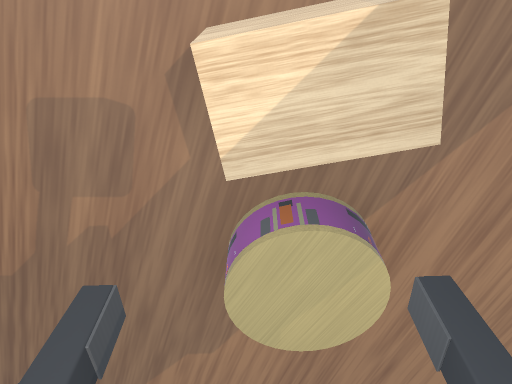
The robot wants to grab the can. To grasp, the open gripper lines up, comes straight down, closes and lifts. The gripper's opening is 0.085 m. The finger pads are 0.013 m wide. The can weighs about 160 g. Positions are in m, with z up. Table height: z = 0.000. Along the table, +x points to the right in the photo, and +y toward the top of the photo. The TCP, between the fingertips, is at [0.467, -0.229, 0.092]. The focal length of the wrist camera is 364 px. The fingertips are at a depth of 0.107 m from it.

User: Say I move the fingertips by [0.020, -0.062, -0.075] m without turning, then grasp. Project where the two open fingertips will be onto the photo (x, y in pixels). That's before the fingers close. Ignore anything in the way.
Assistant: [219, 278] and [372, 273]

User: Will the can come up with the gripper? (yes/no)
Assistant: no

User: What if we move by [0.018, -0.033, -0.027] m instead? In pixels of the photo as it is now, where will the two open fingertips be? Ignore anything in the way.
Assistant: [203, 308] and [413, 302]

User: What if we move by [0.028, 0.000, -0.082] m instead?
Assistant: [232, 173] and [406, 167]

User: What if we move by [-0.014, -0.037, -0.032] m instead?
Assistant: [128, 305] and [329, 300]

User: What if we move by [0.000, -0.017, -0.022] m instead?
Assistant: [148, 288] and [379, 282]

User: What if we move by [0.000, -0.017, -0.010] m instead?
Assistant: [140, 312] and [389, 306]

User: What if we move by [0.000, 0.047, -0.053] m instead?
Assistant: [144, 93] and [383, 84]
